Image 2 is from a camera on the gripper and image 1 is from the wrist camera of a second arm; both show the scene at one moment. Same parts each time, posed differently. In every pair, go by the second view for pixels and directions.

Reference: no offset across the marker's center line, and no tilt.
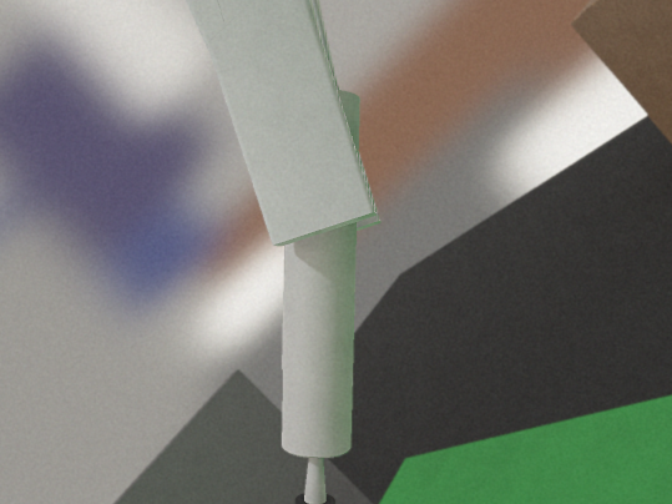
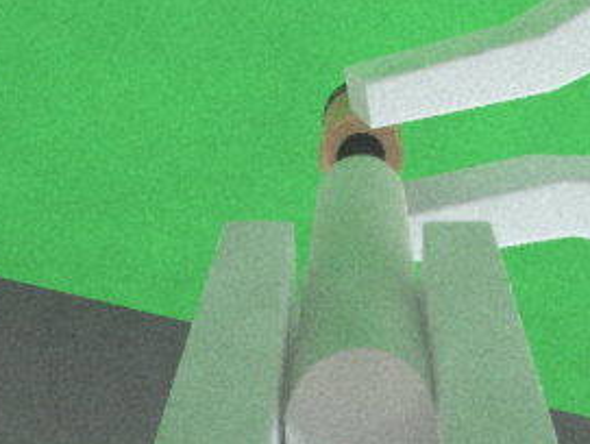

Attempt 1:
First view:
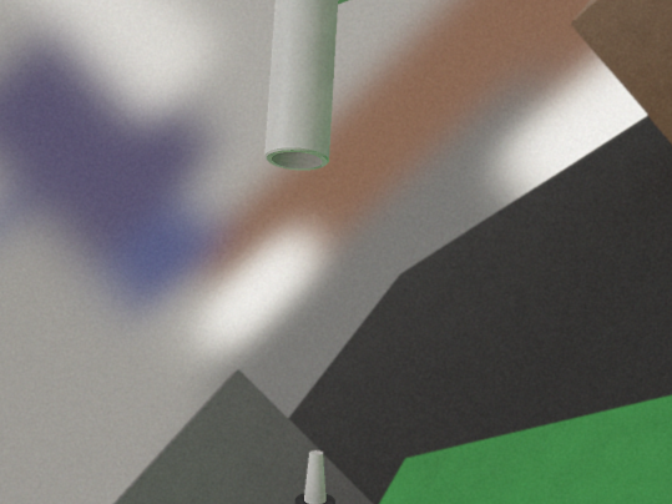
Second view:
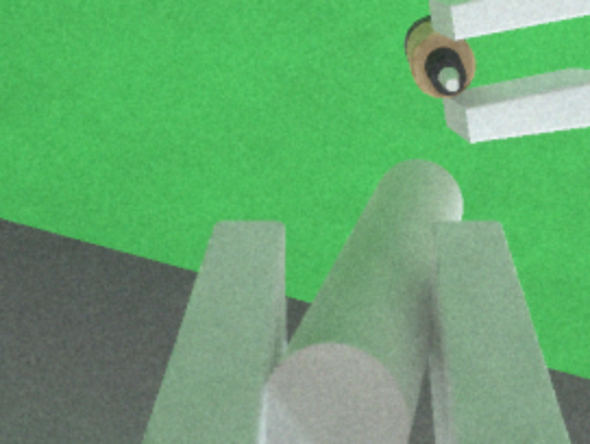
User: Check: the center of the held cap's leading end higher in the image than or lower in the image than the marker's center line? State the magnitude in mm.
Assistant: lower, 5.6 mm
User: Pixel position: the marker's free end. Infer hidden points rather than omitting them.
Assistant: (452, 85)

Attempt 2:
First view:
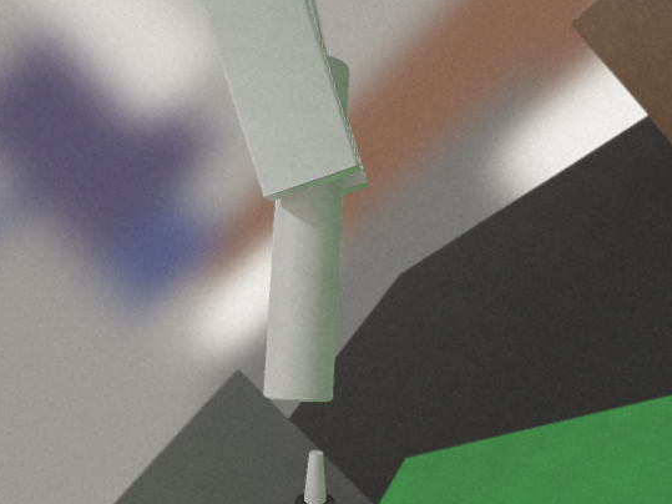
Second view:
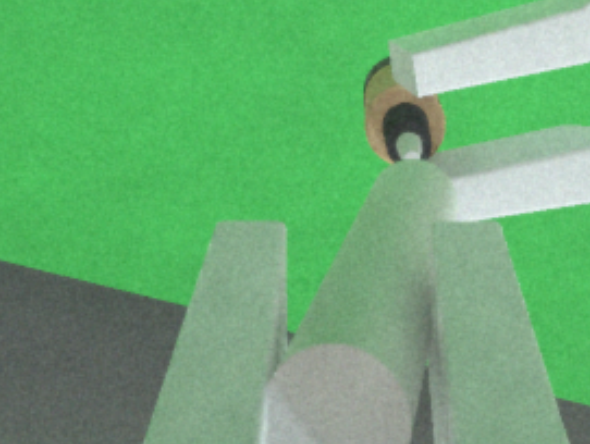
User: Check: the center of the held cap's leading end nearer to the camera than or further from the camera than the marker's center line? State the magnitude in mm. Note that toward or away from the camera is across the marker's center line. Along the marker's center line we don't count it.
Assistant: further, 3.1 mm
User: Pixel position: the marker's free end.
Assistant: (411, 159)

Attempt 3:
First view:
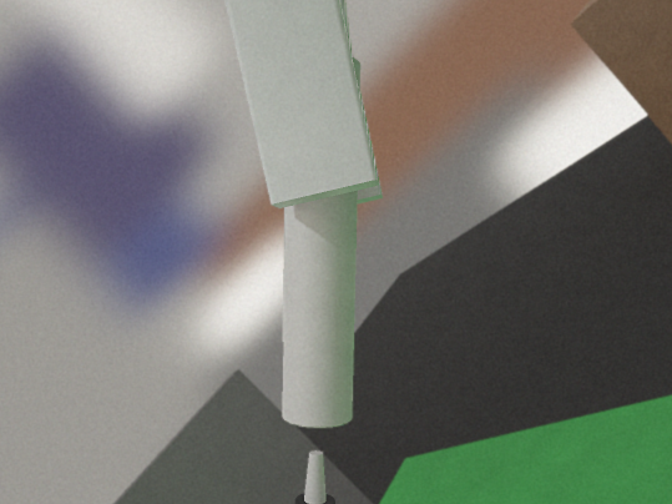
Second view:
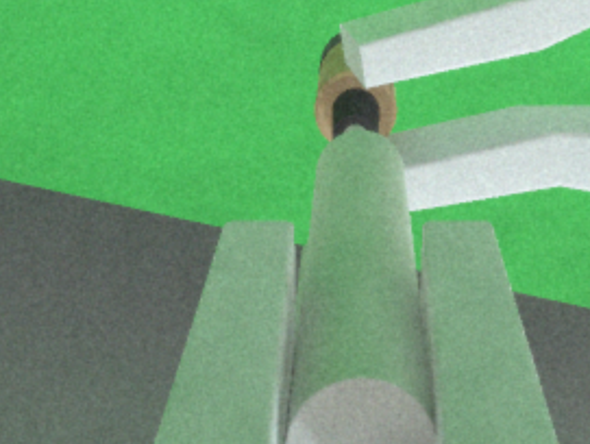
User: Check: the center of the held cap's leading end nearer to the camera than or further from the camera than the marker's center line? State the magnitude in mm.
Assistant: nearer, 0.1 mm
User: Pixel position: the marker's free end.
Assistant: (354, 157)

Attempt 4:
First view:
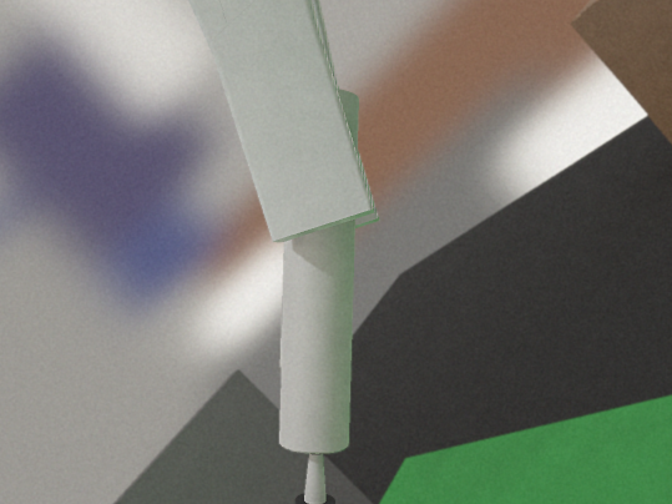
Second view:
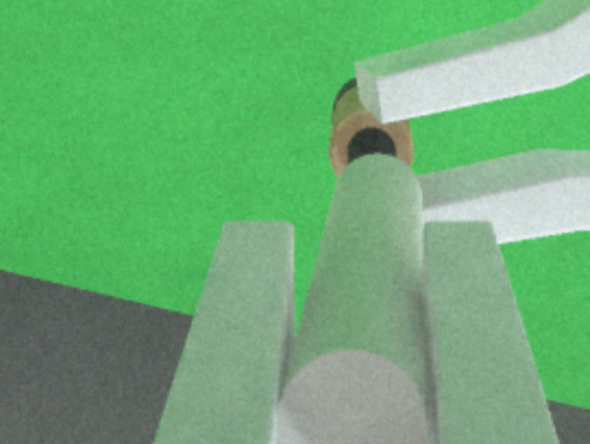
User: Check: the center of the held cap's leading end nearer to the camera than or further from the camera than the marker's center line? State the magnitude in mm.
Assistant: further, 0.3 mm
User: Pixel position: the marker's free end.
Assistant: (372, 191)

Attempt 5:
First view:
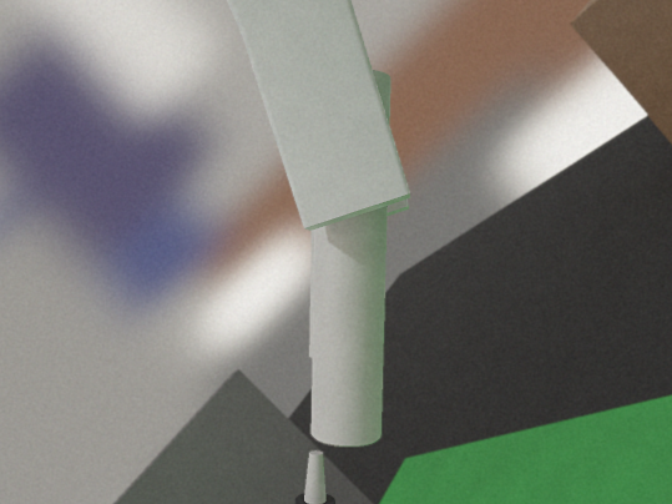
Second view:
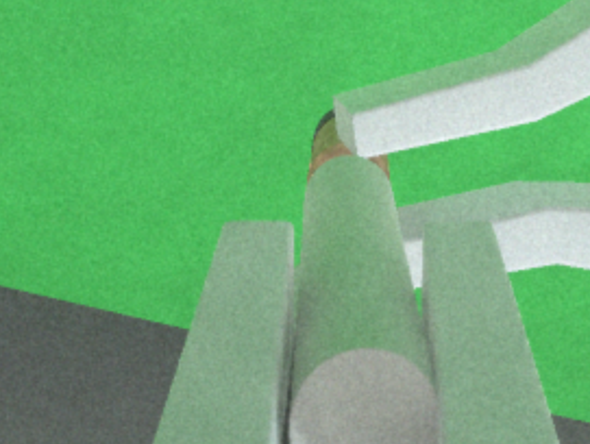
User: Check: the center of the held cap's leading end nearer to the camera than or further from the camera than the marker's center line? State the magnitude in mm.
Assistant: nearer, 4.7 mm
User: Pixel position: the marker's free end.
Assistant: (346, 229)
